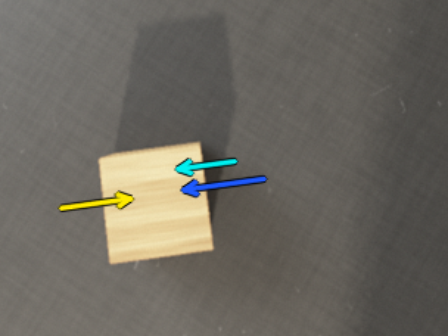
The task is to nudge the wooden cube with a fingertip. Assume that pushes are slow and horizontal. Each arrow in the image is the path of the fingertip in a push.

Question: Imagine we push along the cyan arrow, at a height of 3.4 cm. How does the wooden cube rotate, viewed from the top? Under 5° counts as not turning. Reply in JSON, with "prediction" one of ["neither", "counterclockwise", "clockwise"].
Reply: {"prediction": "counterclockwise"}

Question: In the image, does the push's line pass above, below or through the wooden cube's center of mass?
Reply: Above it

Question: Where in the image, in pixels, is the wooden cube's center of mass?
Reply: (158, 197)

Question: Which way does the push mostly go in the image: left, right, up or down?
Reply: left

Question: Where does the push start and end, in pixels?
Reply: From (234, 161) to (178, 169)
